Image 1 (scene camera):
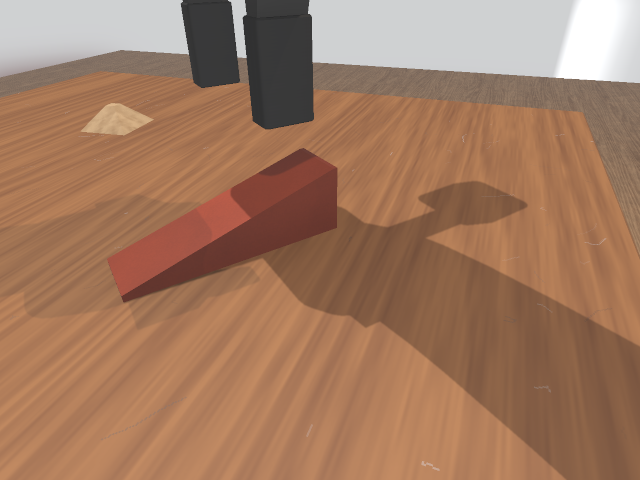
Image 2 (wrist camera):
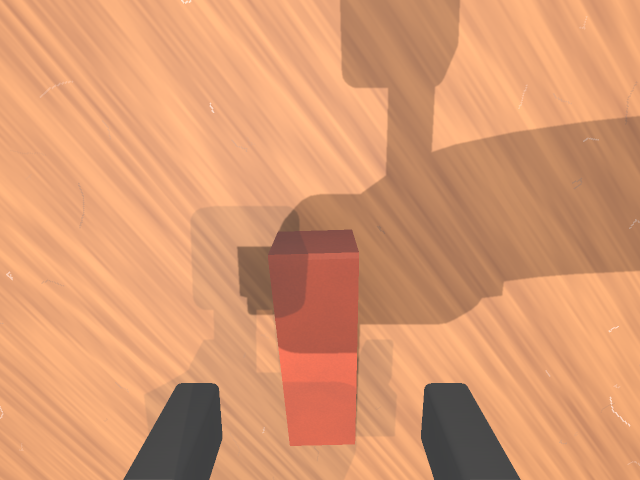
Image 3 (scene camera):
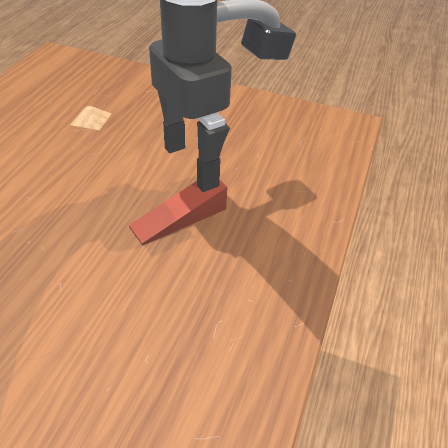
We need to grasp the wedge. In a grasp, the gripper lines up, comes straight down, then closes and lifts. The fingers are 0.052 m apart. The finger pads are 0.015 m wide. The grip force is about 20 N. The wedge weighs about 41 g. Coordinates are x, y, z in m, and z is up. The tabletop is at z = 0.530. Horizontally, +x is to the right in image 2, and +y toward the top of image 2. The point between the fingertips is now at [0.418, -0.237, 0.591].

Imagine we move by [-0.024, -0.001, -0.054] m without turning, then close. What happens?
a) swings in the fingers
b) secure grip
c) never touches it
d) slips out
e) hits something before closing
e

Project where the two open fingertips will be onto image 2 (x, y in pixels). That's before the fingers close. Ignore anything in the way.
[192, 321] and [326, 321]

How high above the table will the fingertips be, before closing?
0.007 m

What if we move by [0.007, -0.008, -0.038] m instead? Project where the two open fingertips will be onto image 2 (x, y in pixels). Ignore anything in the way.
[266, 361] and [413, 361]
